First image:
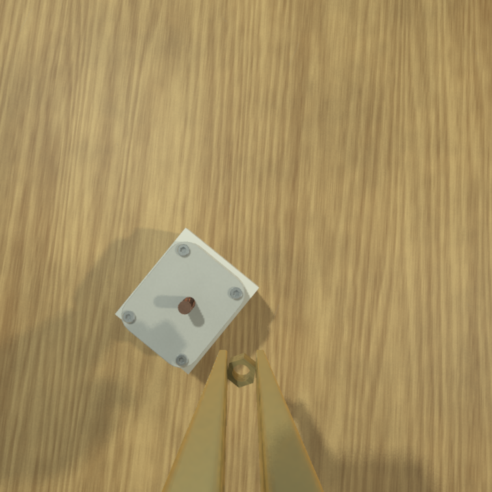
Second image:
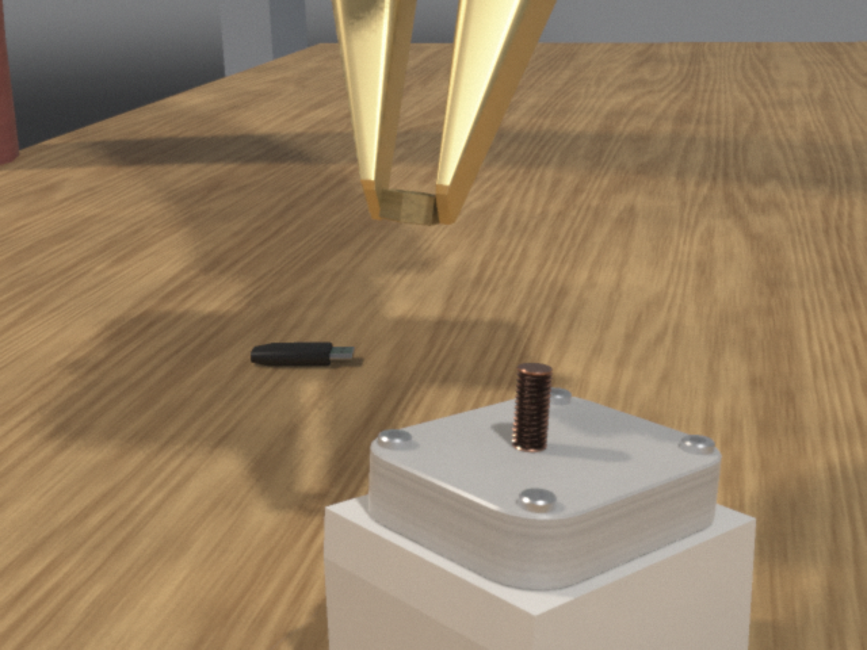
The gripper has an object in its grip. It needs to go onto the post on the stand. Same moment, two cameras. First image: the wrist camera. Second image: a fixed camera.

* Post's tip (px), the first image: (184, 307)
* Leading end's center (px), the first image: (242, 366)
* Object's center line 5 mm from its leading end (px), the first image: (241, 373)
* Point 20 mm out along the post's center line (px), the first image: (175, 316)
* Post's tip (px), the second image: (535, 367)
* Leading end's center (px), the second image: (409, 221)
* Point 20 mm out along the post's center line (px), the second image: (543, 246)
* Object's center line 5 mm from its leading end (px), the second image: (413, 193)
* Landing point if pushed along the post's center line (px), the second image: (404, 327)
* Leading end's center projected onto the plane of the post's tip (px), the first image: (242, 351)

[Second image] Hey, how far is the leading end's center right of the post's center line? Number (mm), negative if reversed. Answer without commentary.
-22.6

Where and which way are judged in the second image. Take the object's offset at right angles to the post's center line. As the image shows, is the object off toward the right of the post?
No

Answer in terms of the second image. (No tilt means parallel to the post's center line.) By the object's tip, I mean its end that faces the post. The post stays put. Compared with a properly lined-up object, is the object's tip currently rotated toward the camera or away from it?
The tip is rotated 6° toward the camera.

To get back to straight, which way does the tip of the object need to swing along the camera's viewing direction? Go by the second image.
Away from the camera

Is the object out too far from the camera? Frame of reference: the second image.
Yes

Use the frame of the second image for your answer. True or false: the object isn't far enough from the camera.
False

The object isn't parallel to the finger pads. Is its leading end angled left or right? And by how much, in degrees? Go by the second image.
Left, 4°
